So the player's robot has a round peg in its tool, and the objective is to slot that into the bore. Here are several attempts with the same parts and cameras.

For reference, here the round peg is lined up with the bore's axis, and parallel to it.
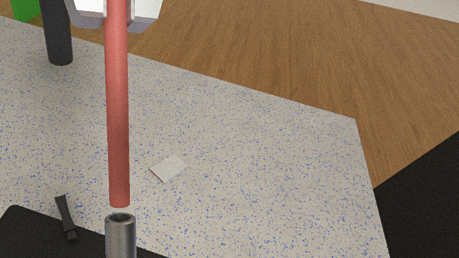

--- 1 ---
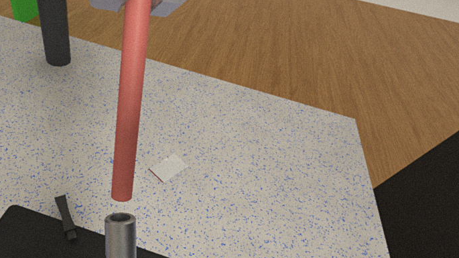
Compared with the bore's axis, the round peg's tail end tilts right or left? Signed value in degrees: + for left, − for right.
-6

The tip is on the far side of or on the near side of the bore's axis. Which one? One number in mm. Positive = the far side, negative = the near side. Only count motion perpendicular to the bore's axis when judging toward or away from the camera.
-1.3
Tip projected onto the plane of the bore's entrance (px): (121, 219)

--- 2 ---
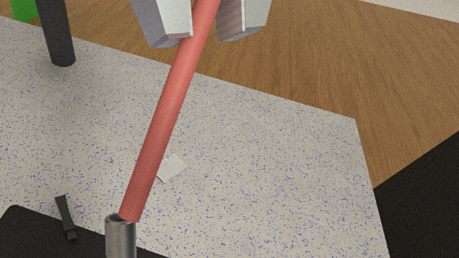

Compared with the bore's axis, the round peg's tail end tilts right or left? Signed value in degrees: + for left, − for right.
-21

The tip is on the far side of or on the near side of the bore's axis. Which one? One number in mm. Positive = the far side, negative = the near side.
-7.9
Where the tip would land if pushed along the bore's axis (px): (128, 228)

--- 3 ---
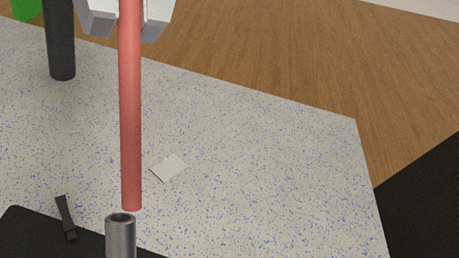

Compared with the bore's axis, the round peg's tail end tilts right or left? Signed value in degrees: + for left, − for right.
0

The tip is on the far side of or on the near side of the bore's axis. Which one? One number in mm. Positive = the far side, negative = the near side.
0.4
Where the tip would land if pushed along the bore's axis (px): (131, 216)

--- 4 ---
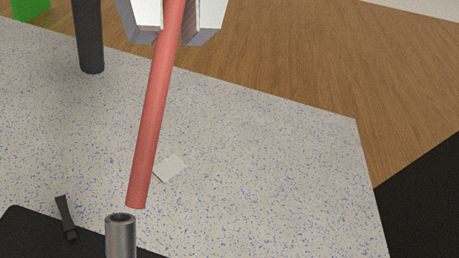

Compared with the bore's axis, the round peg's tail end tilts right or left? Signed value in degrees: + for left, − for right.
-12

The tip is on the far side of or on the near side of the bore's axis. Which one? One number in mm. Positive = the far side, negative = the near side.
-0.7
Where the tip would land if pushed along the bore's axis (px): (134, 218)

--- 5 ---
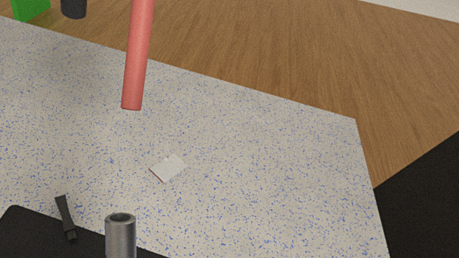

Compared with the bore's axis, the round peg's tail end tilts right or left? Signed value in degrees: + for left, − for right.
-8

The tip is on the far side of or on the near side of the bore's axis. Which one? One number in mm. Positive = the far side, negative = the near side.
5.2
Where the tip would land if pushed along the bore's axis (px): (132, 211)

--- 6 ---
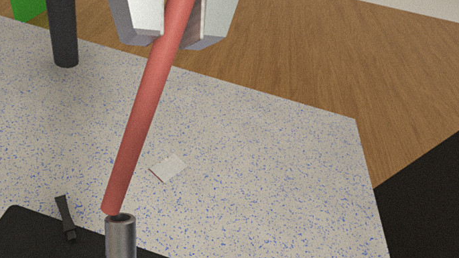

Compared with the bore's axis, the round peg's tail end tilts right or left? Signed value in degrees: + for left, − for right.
-18

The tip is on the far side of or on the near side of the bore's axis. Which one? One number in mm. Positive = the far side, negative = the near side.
3.2
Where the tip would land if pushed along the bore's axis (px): (109, 214)

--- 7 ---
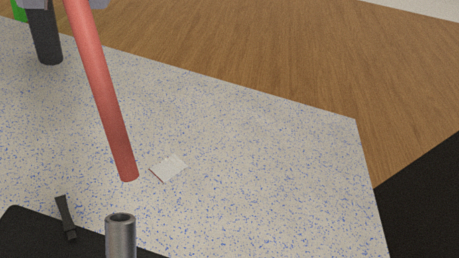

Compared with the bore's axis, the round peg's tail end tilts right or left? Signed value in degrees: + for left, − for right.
15

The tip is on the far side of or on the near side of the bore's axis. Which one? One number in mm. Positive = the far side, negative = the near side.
5.3
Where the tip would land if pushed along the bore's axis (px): (130, 211)
